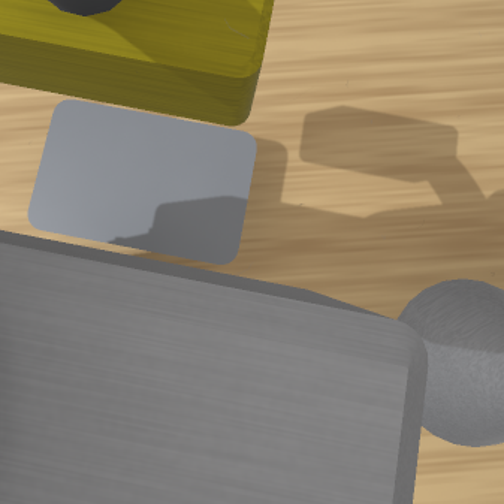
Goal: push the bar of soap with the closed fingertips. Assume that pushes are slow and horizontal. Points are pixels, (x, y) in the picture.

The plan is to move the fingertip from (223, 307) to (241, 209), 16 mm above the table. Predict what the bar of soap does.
It slides, and turns counterclockwise by about 30° (seen from above).
